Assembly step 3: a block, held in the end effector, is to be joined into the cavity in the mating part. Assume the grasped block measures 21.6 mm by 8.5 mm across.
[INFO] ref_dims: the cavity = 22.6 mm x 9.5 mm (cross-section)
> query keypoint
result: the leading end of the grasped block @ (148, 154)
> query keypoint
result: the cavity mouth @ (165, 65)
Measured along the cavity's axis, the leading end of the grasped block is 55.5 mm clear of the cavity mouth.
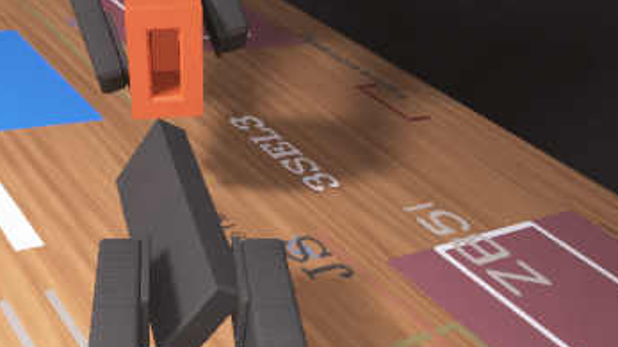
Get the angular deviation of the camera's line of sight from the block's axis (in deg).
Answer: 36°
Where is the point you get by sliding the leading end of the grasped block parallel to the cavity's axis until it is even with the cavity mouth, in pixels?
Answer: (150, 66)
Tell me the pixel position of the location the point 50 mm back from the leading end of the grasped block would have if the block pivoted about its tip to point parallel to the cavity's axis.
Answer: (147, 274)
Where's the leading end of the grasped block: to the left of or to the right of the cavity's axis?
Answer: left
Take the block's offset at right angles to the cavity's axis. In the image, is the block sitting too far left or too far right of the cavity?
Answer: Left
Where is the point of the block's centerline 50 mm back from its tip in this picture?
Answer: (189, 283)
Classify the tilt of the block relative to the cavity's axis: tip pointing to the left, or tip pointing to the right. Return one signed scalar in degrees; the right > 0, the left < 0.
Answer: -10
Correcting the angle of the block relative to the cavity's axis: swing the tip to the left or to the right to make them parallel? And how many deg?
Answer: right, 10°
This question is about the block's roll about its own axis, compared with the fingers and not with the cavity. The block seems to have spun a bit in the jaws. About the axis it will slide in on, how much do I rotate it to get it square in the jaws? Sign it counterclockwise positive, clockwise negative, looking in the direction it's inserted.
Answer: 32°
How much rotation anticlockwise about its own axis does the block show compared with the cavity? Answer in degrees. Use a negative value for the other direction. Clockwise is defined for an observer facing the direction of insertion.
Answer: -35
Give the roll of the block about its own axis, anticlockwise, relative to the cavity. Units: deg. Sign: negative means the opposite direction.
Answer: -35
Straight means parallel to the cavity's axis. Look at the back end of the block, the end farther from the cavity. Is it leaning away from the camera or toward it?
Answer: Away
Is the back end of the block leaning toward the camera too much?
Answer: No
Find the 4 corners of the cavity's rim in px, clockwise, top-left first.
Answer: (148, 32), (179, 30), (181, 97), (153, 98)
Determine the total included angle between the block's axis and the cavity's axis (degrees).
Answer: 11°
